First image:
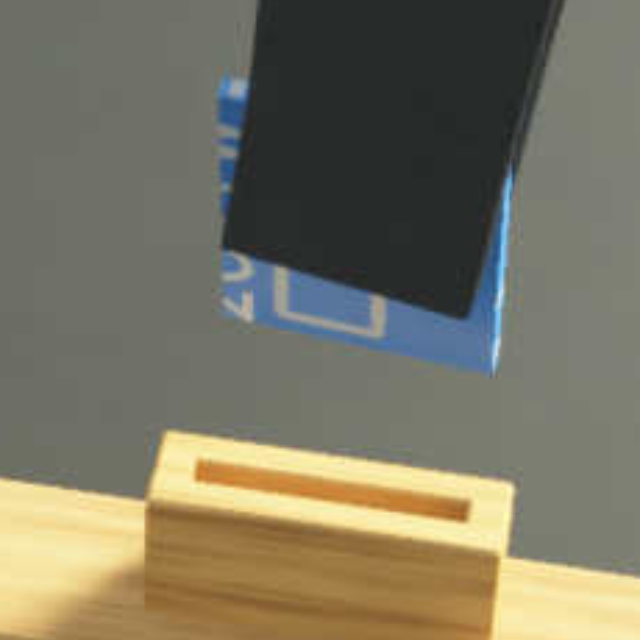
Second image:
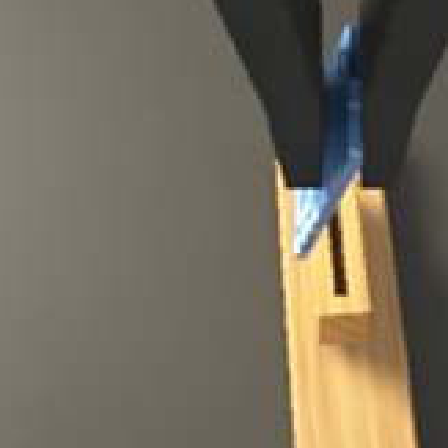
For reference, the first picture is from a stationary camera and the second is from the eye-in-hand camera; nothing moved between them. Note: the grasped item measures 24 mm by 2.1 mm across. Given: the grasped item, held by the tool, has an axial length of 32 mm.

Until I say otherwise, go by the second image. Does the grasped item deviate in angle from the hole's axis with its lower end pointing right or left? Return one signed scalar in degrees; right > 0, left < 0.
-15.2
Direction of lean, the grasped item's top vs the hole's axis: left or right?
right
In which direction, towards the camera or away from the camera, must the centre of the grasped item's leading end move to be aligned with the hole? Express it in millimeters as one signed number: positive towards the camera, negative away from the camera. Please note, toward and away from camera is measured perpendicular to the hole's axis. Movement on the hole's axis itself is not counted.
0.6
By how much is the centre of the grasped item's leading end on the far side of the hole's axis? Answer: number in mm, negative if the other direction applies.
0.6
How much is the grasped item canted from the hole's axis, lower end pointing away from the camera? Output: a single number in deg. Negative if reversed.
-0.6
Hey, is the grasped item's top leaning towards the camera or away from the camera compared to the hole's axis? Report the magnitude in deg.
away, 0.6°
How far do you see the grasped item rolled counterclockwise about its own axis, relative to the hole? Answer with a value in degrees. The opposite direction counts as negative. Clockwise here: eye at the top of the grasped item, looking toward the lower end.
-5.4
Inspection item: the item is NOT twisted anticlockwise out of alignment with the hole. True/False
True
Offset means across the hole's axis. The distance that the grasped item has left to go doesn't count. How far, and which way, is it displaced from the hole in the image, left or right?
6.0 mm left
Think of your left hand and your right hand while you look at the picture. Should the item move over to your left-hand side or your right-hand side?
It should move over to the right-hand side.
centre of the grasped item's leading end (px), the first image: (360, 336)
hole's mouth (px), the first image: (329, 489)
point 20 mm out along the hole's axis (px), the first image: (342, 319)
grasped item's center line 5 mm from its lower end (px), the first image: (360, 304)
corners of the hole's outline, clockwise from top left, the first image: (195, 459), (470, 501), (466, 521), (190, 478)
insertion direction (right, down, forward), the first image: [0.03, 0.77, 0.64]
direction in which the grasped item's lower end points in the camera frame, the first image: [0.10, 0.58, 0.81]
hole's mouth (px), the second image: (336, 232)
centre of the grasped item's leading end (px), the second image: (301, 195)
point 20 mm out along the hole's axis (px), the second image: (336, 178)
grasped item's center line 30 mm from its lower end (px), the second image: (350, 98)
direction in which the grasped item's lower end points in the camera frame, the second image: [-0.27, 0.54, 0.79]
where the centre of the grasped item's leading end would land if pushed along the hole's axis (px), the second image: (303, 230)
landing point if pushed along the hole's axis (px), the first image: (351, 447)
